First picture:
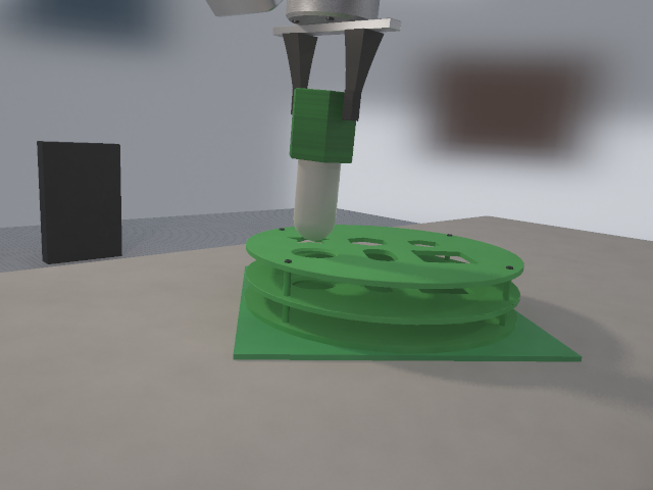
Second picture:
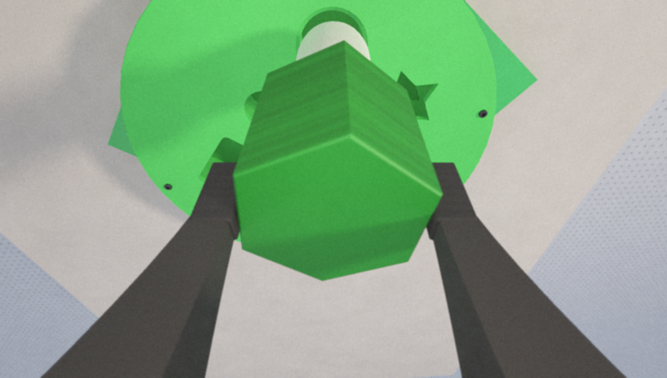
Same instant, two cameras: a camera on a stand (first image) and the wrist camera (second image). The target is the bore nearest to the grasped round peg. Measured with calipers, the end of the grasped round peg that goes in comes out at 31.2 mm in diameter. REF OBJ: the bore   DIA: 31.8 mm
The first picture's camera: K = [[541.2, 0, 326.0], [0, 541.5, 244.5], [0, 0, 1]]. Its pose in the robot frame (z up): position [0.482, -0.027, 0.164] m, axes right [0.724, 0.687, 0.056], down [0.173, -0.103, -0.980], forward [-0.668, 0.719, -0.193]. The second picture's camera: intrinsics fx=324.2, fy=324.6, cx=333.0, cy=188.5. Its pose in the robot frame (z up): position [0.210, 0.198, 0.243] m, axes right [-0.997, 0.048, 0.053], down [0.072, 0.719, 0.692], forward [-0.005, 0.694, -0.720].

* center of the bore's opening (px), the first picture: (315, 252)
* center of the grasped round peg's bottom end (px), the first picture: (312, 239)
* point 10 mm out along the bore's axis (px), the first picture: (315, 239)
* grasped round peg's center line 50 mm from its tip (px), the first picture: (318, 172)
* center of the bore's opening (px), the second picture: (332, 46)
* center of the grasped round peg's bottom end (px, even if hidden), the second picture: (333, 48)
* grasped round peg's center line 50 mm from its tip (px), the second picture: (333, 102)
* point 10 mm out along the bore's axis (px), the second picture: (333, 54)
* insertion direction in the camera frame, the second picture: [-0.05, -0.69, 0.72]
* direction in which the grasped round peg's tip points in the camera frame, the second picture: [0.00, -0.69, 0.72]
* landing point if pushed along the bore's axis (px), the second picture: (332, 40)
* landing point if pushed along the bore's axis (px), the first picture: (312, 253)
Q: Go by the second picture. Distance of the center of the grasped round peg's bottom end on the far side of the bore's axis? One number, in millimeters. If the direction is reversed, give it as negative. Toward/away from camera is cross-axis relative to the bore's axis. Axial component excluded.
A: -2.9
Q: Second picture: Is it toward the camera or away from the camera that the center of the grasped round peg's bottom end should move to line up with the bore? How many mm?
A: away, 2.9 mm
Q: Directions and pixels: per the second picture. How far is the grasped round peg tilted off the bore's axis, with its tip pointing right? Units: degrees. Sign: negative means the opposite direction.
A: 3
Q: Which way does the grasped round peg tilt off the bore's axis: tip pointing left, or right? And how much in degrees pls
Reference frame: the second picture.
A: right, 3°
